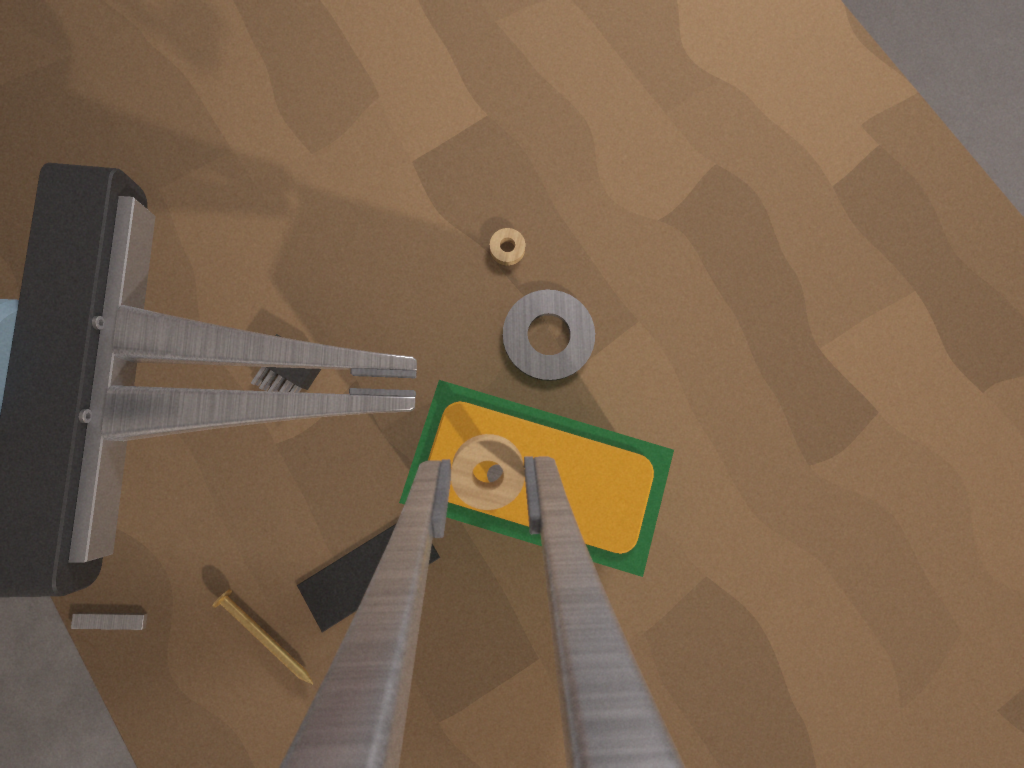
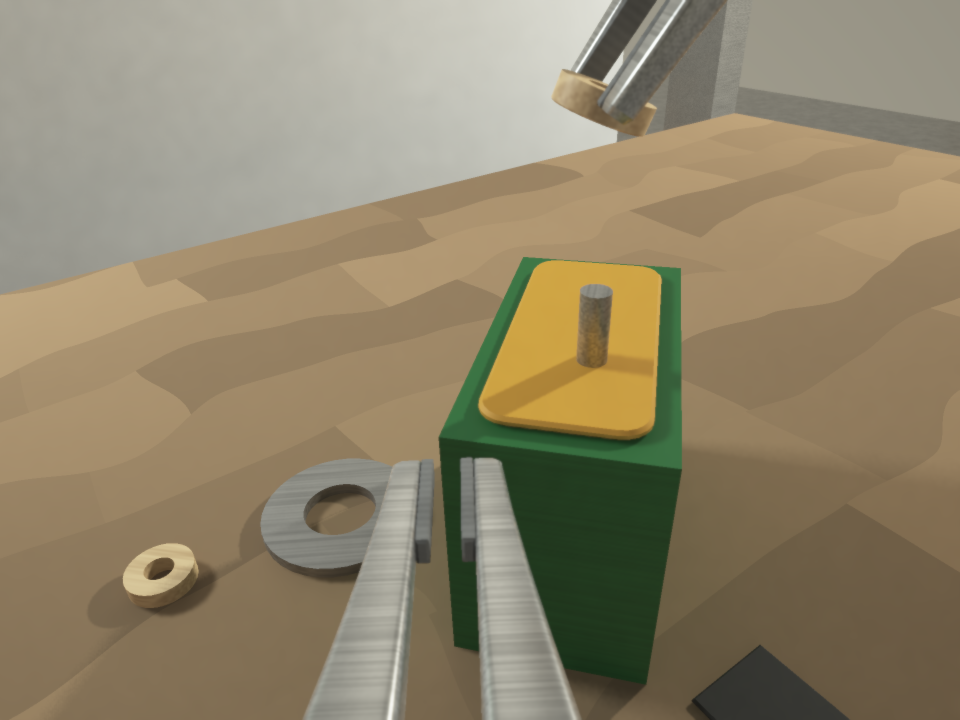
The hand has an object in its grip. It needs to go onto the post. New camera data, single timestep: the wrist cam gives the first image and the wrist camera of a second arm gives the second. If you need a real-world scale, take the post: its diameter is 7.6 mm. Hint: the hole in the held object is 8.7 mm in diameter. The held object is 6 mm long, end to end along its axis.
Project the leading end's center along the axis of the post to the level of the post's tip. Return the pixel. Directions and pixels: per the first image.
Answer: x=490, y=467

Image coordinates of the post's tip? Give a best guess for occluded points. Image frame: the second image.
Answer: x=596, y=290

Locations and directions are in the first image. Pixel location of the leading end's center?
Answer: x=487, y=467

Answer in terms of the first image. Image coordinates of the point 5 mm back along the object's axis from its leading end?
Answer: x=487, y=474

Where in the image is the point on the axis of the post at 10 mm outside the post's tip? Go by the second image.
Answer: x=599, y=250

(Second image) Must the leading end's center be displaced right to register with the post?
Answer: Yes

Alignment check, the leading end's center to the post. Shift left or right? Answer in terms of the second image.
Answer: Right

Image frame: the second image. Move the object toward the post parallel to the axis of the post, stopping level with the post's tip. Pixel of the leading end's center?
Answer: x=586, y=296

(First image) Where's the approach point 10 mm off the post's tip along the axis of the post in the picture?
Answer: x=497, y=475

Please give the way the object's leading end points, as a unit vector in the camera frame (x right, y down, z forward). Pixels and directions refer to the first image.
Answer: [-0.04, -0.22, 0.98]

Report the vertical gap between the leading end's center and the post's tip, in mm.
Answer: 39.5 mm

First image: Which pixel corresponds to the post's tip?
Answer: x=497, y=475

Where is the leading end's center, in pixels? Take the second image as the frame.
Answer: x=597, y=116

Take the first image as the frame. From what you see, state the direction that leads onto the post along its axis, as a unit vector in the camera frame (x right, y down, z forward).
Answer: [-0.02, 0.15, 0.99]

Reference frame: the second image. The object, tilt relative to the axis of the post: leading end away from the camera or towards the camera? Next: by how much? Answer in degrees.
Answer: Towards, 6°

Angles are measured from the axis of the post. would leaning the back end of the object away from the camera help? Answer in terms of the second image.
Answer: no

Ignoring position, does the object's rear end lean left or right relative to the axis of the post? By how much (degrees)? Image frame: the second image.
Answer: Right, 21°

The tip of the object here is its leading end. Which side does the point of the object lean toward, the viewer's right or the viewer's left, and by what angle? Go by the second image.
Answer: The viewer's left, 21°
